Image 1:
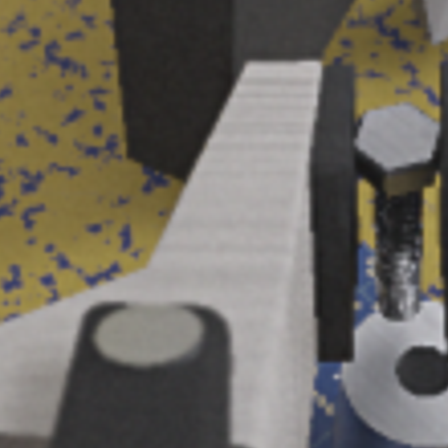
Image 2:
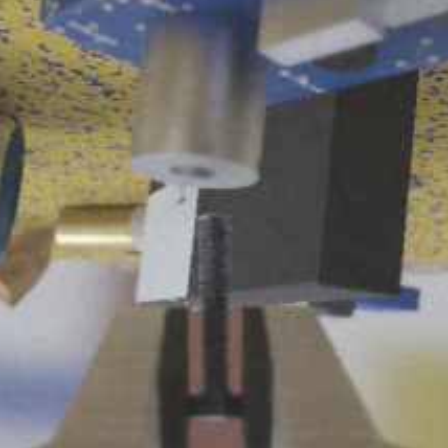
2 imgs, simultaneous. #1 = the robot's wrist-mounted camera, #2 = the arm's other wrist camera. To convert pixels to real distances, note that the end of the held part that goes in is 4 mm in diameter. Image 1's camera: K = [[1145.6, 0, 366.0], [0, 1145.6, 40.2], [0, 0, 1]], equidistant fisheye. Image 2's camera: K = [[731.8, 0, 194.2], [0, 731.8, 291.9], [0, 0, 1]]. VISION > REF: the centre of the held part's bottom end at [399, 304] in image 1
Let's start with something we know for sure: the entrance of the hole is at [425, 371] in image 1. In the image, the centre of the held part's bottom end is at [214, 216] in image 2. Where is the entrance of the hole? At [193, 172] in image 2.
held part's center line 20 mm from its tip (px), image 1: [398, 163]
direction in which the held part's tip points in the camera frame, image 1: [0.03, 0.70, 0.72]
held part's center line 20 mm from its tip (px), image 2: [215, 389]
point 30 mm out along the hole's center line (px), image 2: [163, 443]
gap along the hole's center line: 4 mm
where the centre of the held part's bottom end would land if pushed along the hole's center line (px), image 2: [217, 184]
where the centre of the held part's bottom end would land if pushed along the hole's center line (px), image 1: [394, 326]

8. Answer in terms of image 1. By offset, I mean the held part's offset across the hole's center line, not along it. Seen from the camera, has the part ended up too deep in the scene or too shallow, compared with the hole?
Too deep

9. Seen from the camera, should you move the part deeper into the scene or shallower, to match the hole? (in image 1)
Shallower

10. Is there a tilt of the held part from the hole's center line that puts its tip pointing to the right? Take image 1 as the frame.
yes

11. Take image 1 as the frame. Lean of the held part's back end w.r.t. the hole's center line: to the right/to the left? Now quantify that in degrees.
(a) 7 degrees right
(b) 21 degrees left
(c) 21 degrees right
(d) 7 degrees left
d

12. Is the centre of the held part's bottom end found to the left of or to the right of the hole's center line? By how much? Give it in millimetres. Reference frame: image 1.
left, 4 mm

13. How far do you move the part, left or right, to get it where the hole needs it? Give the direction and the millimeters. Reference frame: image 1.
4 mm right

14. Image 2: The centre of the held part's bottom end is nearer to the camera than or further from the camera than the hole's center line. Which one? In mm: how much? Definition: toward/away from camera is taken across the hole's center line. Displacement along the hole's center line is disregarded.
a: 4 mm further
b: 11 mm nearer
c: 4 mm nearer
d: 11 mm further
a
